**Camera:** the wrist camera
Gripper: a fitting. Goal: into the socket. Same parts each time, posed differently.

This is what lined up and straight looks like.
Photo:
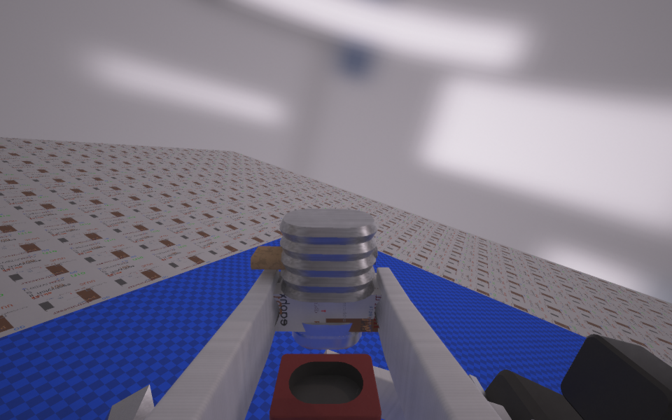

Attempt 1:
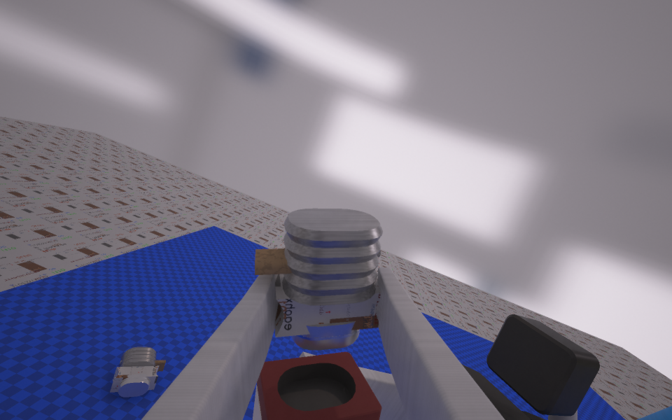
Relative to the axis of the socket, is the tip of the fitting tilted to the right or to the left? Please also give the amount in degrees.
4° right
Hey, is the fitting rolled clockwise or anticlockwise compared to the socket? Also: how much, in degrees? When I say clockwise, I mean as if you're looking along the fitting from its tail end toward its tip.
7° clockwise
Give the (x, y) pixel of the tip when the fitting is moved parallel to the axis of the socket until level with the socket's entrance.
(318, 371)
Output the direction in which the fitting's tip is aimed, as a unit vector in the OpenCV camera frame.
[-0.08, 0.96, 0.27]

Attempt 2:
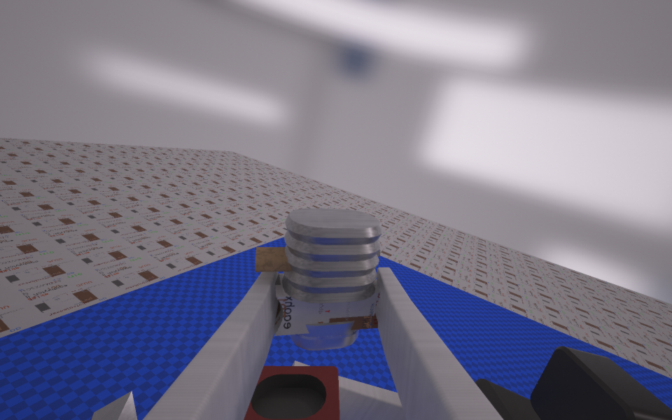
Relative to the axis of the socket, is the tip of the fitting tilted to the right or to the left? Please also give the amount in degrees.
4° left
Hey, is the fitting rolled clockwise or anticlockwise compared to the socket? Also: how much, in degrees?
12° anticlockwise
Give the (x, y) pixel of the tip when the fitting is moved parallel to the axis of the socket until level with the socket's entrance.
(323, 391)
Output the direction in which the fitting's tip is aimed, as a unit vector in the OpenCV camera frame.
[-0.09, 0.97, 0.23]

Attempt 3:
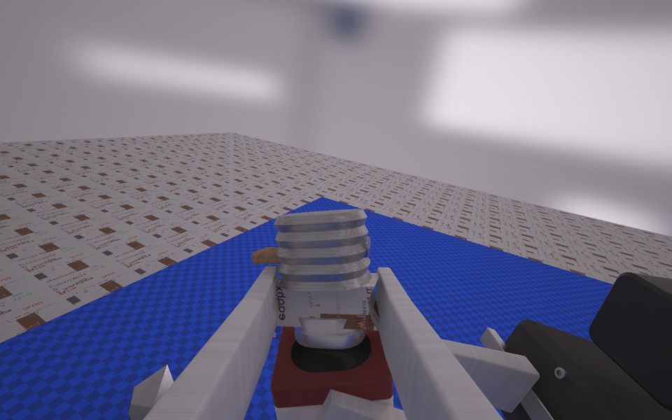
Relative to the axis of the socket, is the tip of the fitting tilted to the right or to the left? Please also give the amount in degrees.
2° left
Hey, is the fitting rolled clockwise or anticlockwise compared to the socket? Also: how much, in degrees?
15° clockwise
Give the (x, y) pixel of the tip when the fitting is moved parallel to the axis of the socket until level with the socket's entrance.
(331, 342)
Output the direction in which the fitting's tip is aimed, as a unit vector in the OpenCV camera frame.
[0.08, 1.00, 0.04]

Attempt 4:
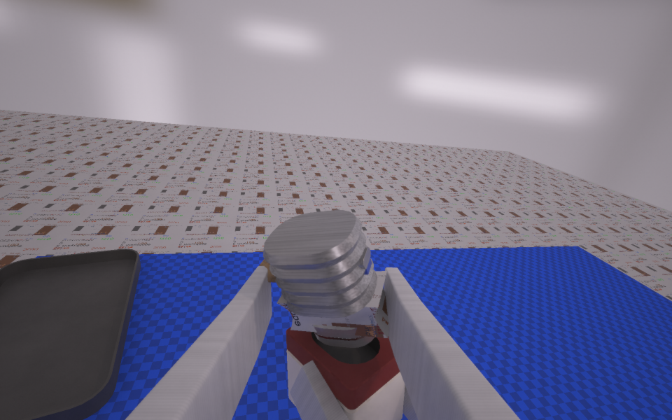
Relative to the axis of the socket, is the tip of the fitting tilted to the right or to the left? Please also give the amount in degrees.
16° right
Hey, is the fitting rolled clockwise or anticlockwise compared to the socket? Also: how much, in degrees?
28° anticlockwise
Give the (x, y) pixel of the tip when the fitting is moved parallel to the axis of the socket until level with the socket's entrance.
(346, 336)
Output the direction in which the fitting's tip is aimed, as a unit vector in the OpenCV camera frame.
[0.28, 0.85, 0.44]

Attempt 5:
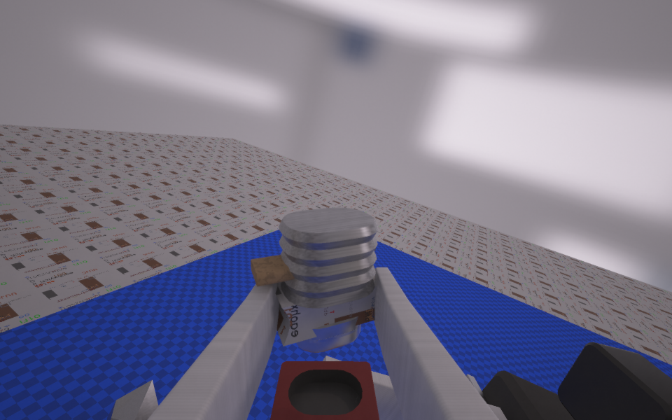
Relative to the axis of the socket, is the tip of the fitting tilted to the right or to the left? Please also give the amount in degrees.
0°
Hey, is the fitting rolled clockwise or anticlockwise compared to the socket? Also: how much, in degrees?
23° anticlockwise
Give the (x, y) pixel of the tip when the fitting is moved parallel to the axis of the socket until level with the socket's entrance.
(326, 386)
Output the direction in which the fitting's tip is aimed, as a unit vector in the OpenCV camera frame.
[-0.02, 0.96, 0.28]

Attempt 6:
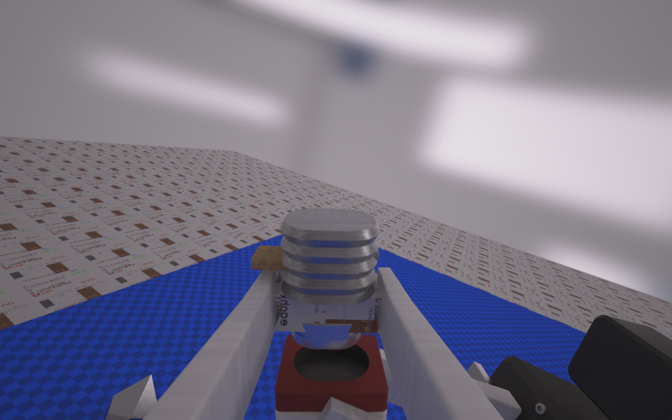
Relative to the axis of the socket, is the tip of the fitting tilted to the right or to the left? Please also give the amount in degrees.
1° left
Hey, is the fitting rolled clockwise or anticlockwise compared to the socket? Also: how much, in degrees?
0°
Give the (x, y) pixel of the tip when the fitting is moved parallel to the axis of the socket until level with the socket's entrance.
(326, 359)
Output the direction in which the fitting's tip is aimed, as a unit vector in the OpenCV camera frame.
[-0.04, 0.96, 0.27]

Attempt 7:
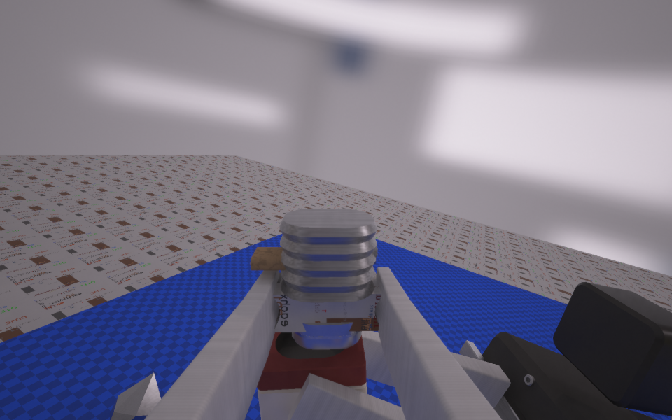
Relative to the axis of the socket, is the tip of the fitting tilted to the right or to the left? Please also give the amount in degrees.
4° left
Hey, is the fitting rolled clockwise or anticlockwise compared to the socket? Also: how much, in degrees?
2° anticlockwise
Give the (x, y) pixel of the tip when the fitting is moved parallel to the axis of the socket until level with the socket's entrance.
(327, 346)
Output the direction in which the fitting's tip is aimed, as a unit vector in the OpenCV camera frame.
[-0.02, 0.97, 0.24]
